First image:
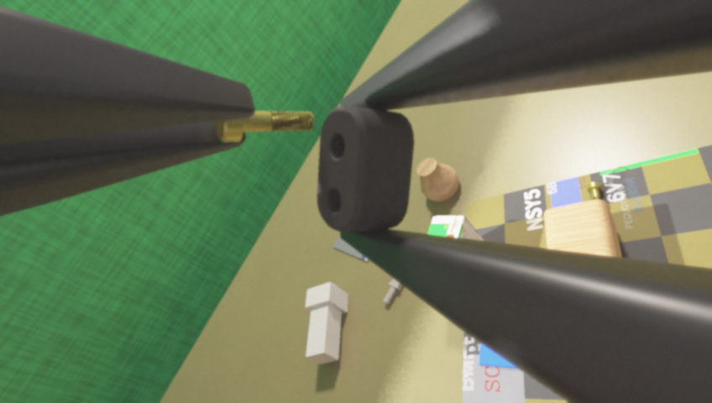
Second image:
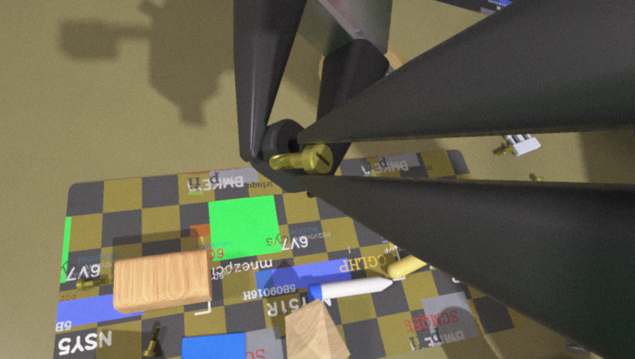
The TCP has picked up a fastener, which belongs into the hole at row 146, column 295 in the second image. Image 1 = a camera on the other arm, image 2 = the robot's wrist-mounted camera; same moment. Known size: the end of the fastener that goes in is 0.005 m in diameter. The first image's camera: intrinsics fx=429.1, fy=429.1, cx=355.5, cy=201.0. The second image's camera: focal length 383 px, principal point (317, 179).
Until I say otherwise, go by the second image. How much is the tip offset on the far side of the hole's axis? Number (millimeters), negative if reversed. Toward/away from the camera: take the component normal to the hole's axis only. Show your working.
The second image: tip at (275, 162), hole at (295, 146)
The first image: tip at (309, 121), hole at (336, 146)
Let g be the gap along the axis, d the offset away from the second image's camera, and s the offset downward in the second image
s ≈ 3.2 mm
In the second image it looks -8.0 mm out along the axis: 0.67 g + 0.74 d - 0.01 s = -8.0
In the first image it looks 7.1 mm out along the axis: 0.82 g - 0.41 d + 0.4 s = 7.1
Solving: g = 1.2 mm, d = -11.8 mm
Final answer: -11.8

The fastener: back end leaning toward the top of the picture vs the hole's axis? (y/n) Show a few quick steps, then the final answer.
Tip at (275, 162)
20 mm back along its center line: (316, 159)
If it were straight, that would be at (315, 150)
The difference has a component of 8.7 px toward the bottom of the picture
At about 3.37 px/mm, that's 8.7 / 3.37 = 2.6 mm
Its back end leans asin(2.6 / 20) = 7° that way, so its tip points toward the top of the picture
Final answer: No
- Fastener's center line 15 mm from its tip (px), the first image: (252, 121)
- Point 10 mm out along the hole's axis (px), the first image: (300, 144)
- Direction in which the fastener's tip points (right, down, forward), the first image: [0.86, -0.09, 0.51]
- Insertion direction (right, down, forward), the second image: [-0.68, 0.14, 0.72]
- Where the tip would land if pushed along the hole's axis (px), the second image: (272, 163)
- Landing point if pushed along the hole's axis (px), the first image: (314, 121)
